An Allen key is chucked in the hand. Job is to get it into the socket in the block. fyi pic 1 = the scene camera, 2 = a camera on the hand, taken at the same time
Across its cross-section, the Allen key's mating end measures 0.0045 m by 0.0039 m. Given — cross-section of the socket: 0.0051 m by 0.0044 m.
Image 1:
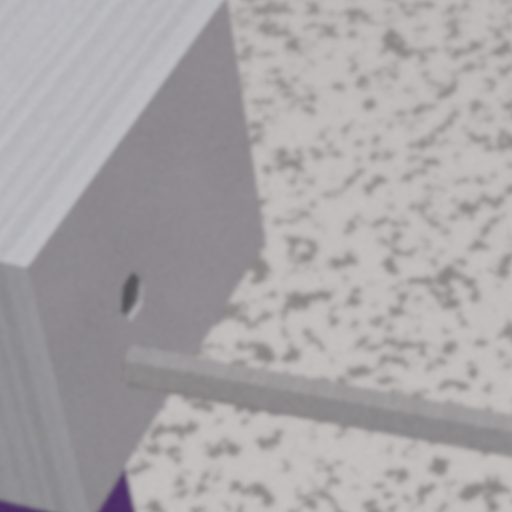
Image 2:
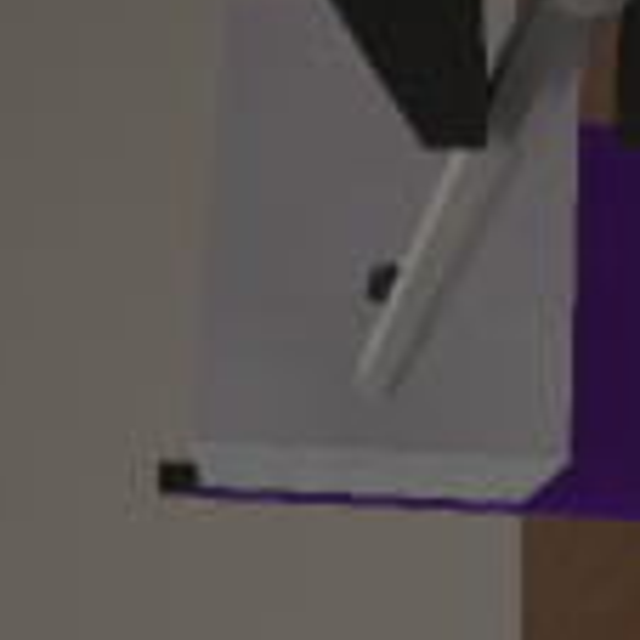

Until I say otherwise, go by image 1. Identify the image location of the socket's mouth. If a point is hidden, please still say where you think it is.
[133, 294]
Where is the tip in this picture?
[127, 365]
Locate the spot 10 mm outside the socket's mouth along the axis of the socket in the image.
[216, 312]
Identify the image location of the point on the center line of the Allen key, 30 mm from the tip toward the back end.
[407, 416]
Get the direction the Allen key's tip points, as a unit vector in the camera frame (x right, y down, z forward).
[-0.97, -0.16, 0.20]
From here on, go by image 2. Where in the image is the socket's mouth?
[390, 284]
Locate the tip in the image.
[378, 380]
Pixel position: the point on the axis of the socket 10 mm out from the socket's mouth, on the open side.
[399, 254]
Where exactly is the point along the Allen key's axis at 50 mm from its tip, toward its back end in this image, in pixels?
[498, 137]
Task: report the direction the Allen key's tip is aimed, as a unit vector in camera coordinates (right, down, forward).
[-0.25, 0.15, 0.96]
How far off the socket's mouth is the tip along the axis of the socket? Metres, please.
0.0049 m
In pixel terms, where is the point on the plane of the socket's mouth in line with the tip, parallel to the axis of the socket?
[374, 391]
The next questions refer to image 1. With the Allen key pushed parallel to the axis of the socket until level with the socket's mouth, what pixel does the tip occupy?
[85, 355]
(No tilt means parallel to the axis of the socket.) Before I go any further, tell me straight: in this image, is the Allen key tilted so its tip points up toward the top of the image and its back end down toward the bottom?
No
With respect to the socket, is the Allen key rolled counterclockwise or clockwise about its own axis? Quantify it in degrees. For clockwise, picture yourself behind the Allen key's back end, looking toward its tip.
counterclockwise, 2°
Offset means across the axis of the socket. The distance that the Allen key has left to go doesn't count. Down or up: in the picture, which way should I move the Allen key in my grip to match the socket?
up
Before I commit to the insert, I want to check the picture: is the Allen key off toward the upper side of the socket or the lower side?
It's off toward the lower side in the picture.
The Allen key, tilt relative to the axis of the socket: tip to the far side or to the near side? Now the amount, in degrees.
near side, 7°
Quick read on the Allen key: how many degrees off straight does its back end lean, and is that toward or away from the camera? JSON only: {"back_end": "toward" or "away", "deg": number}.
{"back_end": "away", "deg": 7}
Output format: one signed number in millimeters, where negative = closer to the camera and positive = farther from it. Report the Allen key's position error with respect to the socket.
-8.2
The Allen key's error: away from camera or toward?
Toward the camera.
